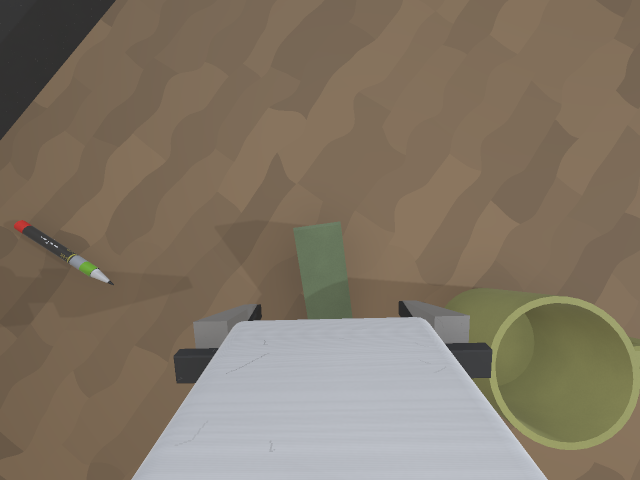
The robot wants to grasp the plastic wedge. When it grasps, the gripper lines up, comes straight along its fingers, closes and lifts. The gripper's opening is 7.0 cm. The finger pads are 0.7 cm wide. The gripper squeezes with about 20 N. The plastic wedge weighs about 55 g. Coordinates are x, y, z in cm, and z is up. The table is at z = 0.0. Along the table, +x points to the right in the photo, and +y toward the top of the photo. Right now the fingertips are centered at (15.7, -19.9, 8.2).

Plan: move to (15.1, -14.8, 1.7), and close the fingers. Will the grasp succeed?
Yes.
